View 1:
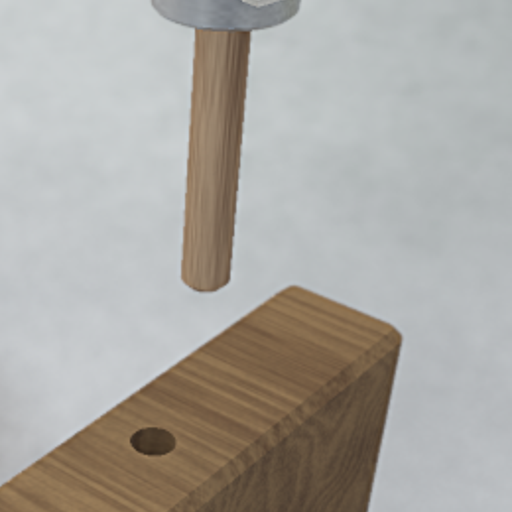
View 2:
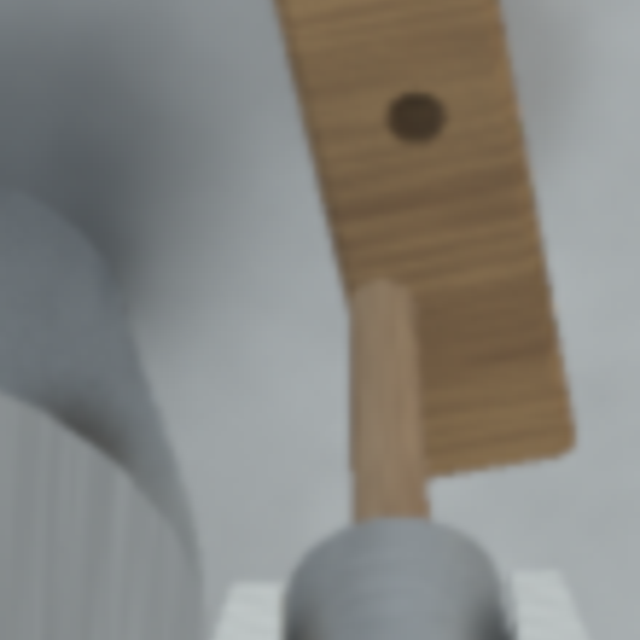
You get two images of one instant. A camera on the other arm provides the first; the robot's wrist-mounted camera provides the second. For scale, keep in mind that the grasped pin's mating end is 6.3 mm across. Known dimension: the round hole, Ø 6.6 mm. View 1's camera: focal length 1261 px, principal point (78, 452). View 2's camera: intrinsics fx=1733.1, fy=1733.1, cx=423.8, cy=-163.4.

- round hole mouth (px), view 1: (153, 441)
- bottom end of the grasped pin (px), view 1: (204, 284)
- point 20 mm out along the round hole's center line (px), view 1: (160, 323)
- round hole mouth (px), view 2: (416, 117)
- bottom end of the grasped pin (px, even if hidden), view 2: (381, 300)
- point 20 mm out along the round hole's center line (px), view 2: (423, 227)
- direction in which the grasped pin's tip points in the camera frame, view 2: [-0.05, -0.39, 0.92]
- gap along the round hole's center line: 26.8 mm
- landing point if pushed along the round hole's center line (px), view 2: (377, 145)
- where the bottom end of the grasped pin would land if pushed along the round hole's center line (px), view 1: (191, 446)
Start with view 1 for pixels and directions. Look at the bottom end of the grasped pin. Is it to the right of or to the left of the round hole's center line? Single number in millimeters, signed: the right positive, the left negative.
5.5
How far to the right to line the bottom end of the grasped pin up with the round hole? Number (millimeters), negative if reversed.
-5.5
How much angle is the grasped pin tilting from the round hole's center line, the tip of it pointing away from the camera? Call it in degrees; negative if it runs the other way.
-0.5
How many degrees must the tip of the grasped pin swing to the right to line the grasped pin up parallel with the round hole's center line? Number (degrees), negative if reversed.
-0.5
